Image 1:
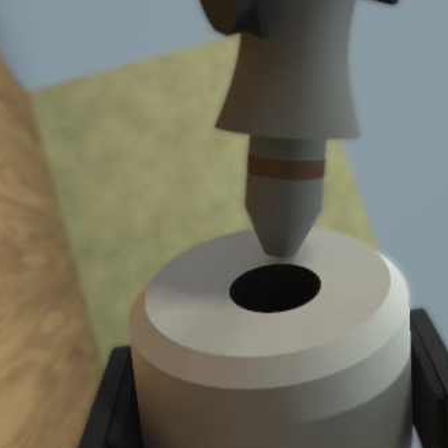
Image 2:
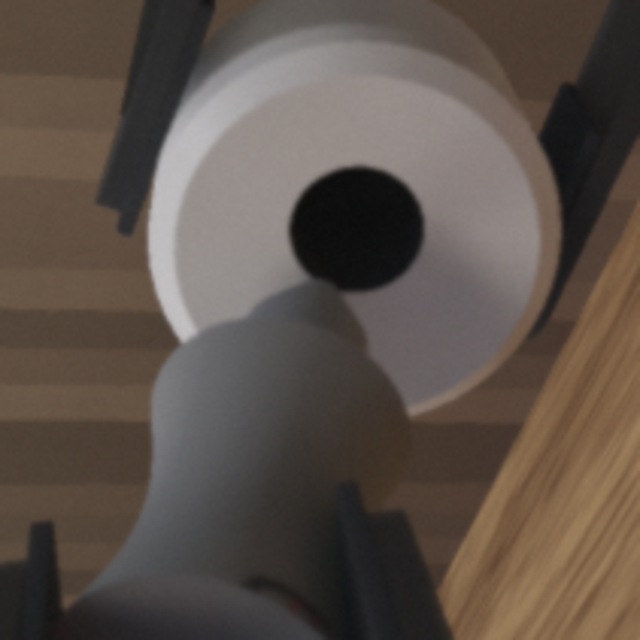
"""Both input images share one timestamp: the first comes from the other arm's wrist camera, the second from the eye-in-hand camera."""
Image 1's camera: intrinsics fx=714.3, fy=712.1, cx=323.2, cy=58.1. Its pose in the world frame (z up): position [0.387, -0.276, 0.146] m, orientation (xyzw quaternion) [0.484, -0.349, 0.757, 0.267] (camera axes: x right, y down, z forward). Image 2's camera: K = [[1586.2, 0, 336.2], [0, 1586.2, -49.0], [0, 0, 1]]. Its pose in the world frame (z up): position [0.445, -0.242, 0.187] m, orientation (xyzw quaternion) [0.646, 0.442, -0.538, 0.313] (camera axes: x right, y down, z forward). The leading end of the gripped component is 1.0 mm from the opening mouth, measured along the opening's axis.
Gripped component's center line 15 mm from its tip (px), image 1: [288, 127]
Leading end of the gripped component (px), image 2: [317, 300]
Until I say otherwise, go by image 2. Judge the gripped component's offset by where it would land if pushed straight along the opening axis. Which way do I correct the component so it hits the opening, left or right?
right
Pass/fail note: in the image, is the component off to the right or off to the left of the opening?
Off to the left
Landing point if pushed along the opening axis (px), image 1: [280, 260]
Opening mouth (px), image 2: [356, 230]
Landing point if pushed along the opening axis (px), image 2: [317, 295]
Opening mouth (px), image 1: [275, 286]
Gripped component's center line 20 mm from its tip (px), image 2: [263, 483]
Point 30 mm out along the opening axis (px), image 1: [255, 23]
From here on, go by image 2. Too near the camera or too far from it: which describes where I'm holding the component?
Too far from it.
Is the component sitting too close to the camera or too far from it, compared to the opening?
Too far
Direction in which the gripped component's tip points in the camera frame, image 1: [-0.07, 1.00, -0.01]
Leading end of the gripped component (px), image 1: [280, 252]
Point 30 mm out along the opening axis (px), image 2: [390, 446]
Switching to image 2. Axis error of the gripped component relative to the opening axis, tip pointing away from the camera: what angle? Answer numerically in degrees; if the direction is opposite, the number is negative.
-7
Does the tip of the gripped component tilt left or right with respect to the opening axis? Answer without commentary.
Right
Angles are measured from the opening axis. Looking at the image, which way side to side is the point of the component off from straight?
Right
